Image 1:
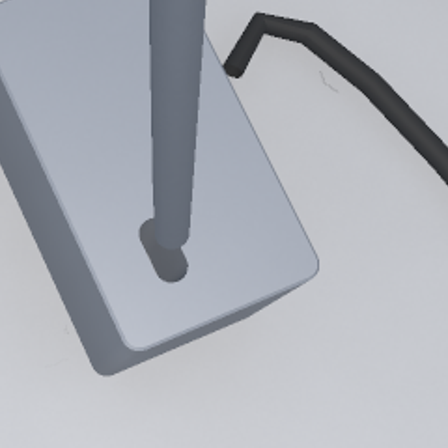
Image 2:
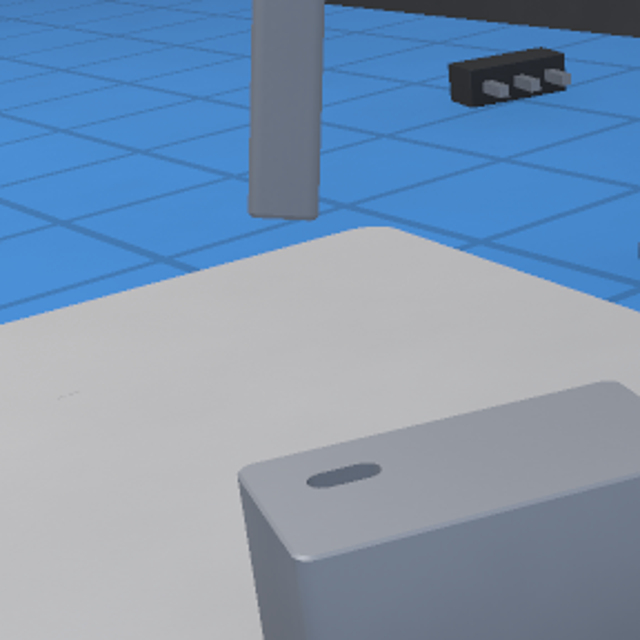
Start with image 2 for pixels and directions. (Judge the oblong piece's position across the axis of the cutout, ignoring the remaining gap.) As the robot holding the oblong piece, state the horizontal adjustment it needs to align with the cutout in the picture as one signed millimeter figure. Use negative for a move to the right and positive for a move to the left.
-3 mm

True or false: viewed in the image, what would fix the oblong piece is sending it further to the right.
True

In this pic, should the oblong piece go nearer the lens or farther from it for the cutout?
Nearer

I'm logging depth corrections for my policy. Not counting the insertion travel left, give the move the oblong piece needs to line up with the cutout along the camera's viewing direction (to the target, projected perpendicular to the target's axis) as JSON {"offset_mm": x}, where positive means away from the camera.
{"offset_mm": -7}

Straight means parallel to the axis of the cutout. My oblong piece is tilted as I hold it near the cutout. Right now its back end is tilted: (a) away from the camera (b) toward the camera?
a

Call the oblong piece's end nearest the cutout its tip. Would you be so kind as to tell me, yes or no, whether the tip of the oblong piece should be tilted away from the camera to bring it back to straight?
Yes

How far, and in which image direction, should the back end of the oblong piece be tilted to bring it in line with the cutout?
9° to the left

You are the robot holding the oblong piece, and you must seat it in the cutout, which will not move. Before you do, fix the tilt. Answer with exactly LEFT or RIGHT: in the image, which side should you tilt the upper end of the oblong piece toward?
LEFT

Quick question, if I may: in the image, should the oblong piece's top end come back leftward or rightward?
It should come back 9° leftward.
